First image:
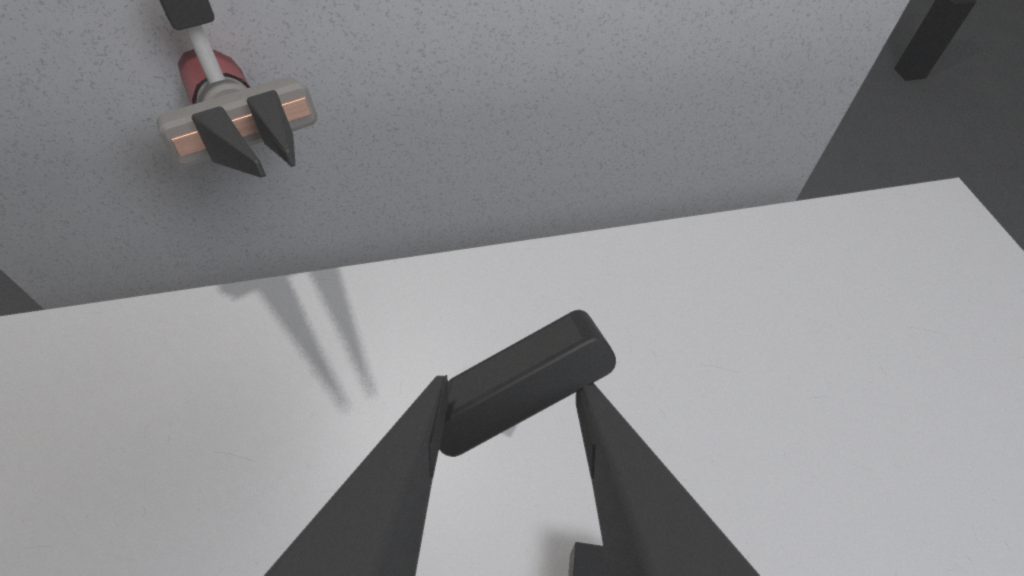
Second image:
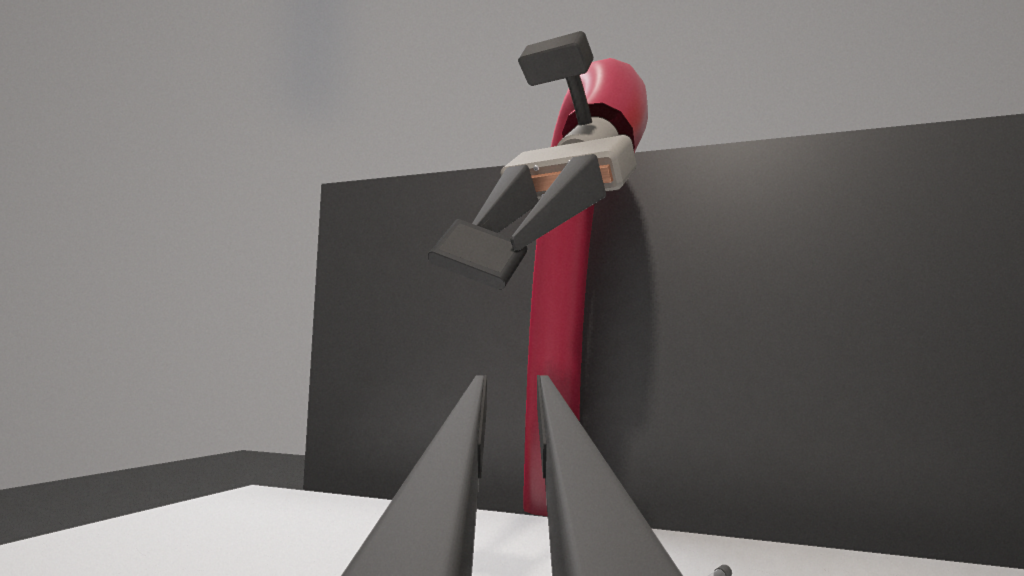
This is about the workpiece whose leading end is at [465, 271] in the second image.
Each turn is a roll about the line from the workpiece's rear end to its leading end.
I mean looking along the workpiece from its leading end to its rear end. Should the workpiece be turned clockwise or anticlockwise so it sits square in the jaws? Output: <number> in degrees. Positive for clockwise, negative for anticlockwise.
-30
